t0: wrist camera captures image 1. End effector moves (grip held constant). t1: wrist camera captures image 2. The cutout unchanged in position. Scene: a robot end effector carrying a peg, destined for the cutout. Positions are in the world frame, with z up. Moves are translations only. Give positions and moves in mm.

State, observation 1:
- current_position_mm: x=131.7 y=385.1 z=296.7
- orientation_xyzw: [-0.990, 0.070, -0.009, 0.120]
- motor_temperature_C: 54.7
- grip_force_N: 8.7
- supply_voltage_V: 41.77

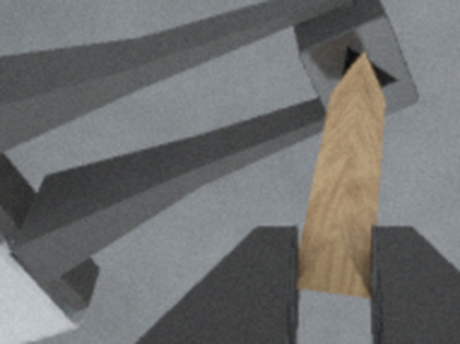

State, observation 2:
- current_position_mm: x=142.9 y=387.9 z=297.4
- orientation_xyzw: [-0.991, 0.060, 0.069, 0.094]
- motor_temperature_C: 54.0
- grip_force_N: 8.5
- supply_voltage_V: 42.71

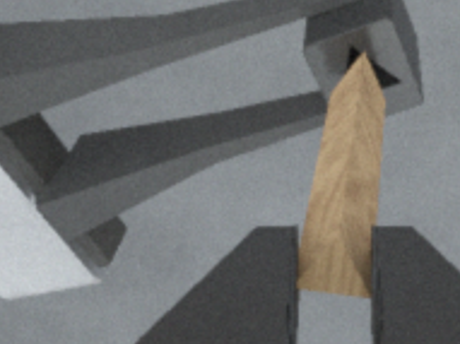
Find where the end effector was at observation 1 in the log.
x=131.7 y=385.1 z=296.7
